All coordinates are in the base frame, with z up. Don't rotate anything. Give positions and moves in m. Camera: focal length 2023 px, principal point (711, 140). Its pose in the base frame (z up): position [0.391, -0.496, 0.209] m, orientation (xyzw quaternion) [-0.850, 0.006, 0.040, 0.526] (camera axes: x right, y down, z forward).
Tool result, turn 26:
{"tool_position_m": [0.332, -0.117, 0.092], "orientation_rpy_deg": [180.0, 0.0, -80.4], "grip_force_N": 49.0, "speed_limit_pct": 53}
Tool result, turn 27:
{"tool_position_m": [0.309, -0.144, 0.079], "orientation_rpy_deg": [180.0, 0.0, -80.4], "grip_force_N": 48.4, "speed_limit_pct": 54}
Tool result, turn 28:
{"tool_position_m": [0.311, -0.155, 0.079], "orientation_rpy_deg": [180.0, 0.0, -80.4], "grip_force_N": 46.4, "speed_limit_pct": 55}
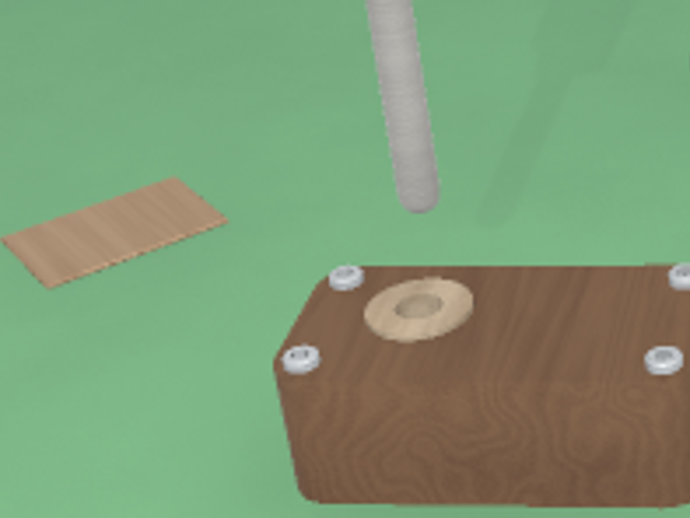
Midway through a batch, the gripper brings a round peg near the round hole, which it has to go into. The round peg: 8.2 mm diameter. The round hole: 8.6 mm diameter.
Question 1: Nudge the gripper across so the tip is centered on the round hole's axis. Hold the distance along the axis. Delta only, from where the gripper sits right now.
[0.005, -0.034, 0.000]

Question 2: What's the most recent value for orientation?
[180.0, 0.0, -80.4]
